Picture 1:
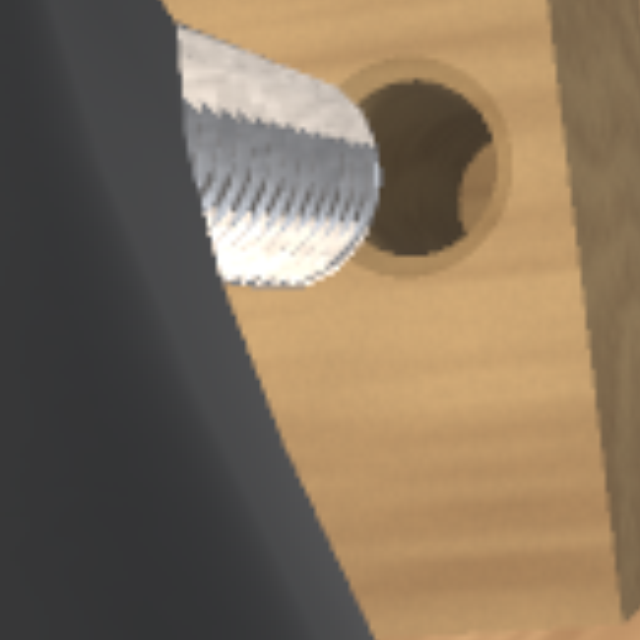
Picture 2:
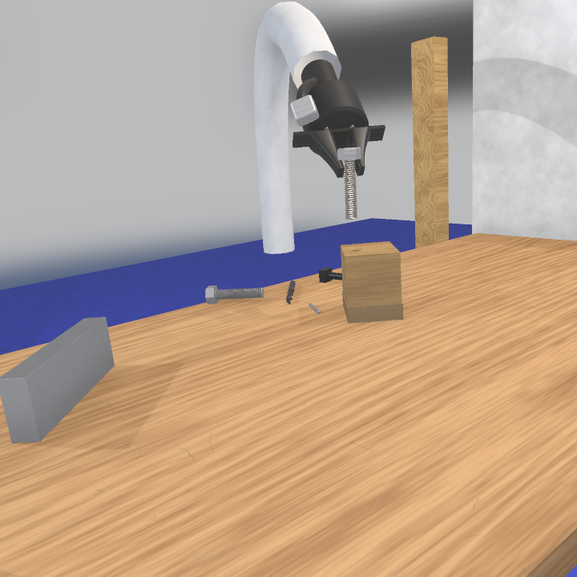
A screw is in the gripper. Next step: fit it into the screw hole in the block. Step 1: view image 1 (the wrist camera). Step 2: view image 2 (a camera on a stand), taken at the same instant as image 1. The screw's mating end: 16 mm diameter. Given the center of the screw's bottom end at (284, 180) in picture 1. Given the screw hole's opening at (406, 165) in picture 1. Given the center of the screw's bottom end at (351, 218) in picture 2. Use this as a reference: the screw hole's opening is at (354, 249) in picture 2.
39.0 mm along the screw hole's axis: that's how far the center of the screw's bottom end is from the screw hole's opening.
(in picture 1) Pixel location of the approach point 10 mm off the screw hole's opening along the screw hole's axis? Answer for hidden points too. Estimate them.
(374, 155)

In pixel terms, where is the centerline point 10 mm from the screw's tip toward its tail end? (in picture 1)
(229, 166)

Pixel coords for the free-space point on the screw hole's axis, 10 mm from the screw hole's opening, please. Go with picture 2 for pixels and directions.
(354, 242)

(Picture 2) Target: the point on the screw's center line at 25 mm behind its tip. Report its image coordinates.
(350, 198)

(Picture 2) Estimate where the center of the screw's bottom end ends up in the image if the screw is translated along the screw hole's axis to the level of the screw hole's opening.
(353, 249)

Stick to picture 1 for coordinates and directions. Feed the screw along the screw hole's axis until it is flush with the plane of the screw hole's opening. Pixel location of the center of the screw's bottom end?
(429, 213)

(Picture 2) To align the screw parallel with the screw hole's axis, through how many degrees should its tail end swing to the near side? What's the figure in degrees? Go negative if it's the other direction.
-1

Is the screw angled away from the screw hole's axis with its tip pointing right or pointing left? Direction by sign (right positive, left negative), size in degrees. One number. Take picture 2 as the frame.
-1

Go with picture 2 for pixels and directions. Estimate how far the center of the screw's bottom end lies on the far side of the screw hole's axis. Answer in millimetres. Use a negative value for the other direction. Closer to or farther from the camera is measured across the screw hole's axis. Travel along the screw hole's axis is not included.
4.6

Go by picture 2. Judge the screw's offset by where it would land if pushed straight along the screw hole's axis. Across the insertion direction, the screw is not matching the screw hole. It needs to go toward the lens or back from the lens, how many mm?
Toward the lens, 4.6 mm.

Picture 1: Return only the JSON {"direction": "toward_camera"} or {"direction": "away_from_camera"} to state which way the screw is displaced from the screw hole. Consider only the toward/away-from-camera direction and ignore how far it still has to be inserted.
{"direction": "toward_camera"}

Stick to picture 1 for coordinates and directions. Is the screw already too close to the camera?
Yes
